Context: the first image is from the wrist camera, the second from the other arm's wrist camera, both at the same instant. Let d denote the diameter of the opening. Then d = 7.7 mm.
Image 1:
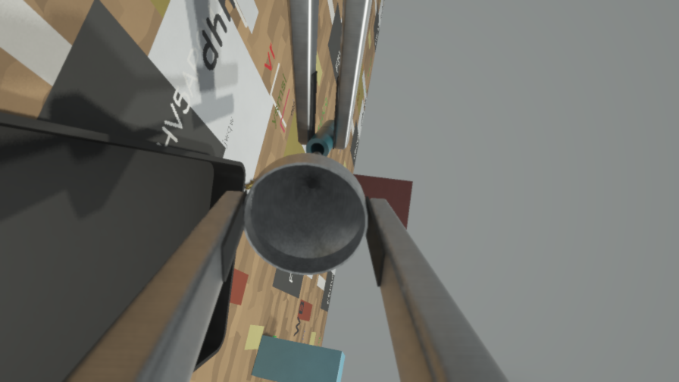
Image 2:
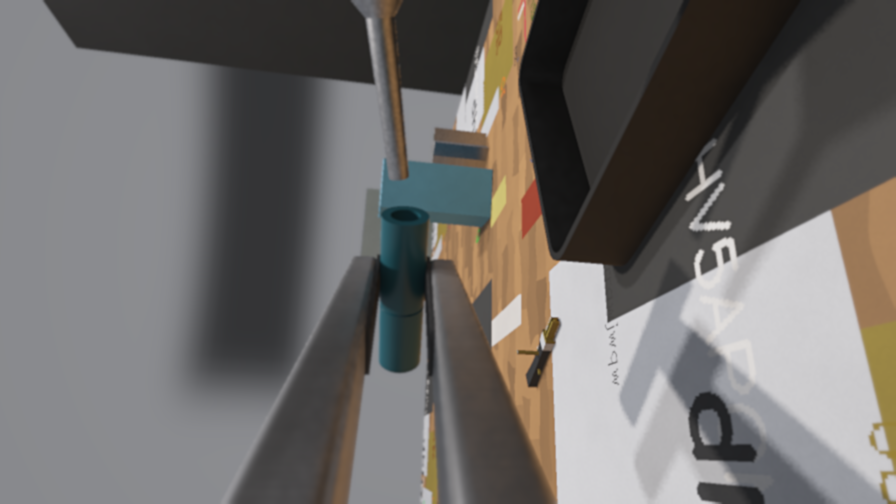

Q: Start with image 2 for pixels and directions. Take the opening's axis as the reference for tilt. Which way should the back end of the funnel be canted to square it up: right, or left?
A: It should be canted right.
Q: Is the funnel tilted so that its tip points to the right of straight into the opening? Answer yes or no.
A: yes
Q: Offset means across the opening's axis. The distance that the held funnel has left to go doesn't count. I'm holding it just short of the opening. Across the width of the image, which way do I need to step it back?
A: To the right.
